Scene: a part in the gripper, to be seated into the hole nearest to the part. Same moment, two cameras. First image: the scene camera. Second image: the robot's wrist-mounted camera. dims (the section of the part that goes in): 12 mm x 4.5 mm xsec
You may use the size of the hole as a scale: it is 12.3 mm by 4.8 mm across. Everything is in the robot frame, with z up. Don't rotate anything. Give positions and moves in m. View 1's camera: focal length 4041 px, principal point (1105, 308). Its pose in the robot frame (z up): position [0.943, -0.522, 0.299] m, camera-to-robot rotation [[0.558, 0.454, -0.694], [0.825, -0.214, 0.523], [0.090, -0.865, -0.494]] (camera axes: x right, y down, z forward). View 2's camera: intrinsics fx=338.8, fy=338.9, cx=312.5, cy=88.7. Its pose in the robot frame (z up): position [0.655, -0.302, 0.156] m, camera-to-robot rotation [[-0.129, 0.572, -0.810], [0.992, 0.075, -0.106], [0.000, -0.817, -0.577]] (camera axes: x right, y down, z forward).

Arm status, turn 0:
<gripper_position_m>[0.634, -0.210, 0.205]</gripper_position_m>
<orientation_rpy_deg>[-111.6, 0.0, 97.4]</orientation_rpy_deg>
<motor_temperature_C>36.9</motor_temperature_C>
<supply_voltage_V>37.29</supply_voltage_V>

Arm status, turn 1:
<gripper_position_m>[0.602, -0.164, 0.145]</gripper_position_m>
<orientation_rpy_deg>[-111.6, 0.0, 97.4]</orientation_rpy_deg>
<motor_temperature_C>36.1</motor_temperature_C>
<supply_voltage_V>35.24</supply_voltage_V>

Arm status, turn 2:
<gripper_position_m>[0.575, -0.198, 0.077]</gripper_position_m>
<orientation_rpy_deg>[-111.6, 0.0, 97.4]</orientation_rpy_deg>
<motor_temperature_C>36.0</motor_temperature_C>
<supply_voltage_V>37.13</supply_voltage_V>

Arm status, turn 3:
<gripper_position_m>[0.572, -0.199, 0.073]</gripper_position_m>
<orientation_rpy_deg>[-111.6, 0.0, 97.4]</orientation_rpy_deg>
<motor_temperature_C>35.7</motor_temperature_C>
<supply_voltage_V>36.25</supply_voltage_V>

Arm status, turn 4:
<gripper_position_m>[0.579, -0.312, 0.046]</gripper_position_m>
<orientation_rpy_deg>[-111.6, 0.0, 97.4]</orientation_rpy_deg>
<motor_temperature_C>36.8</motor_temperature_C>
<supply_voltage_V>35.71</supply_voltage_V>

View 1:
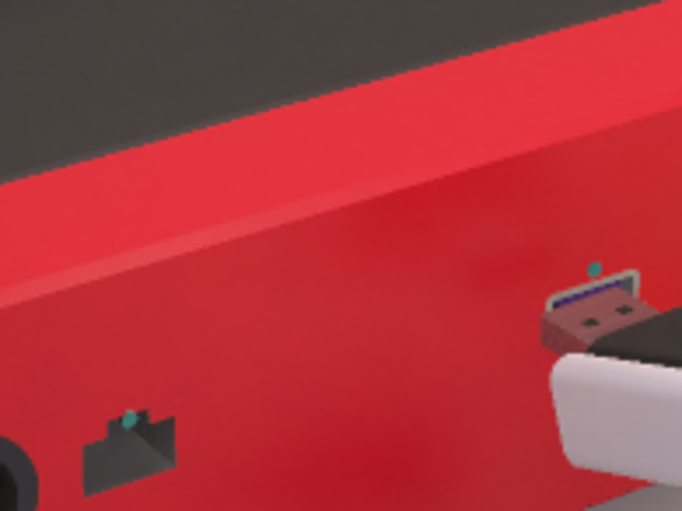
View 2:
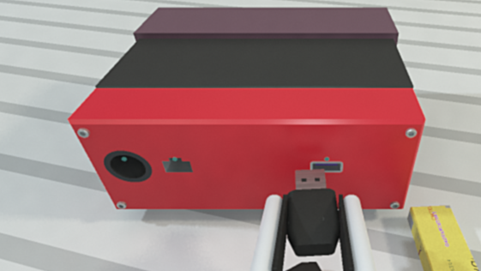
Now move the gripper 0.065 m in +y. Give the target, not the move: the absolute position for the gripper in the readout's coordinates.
[0.579, -0.247, 0.046]
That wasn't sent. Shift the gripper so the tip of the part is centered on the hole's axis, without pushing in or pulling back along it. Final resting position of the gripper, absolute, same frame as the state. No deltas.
[0.578, -0.305, 0.042]
